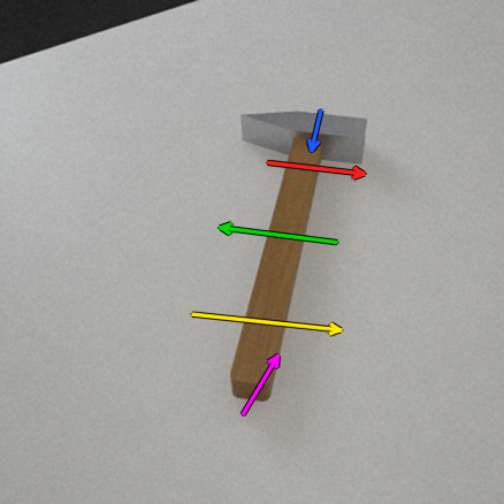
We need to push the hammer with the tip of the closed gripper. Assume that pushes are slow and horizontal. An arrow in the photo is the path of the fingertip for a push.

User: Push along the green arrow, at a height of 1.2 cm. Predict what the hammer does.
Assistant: It slides, and turns clockwise by about 35° (seen from above).
